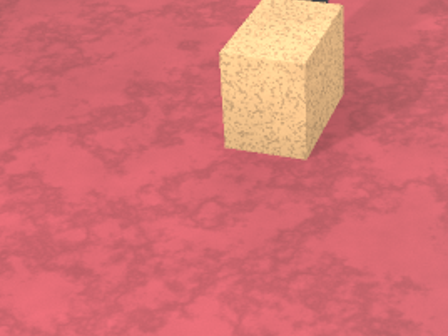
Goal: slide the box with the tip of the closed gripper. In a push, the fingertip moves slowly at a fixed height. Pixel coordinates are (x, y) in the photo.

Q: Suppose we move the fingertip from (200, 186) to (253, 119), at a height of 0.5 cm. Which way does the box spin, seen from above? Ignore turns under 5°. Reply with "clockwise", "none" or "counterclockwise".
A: clockwise
